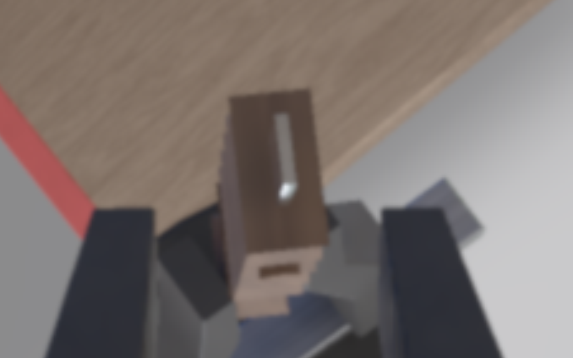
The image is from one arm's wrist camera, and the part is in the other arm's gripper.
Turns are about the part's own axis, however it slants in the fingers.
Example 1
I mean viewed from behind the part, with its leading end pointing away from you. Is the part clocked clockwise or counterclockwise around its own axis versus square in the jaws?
Counterclockwise
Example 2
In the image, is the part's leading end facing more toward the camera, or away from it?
Toward
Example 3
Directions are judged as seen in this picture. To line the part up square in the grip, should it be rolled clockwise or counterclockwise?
Counterclockwise
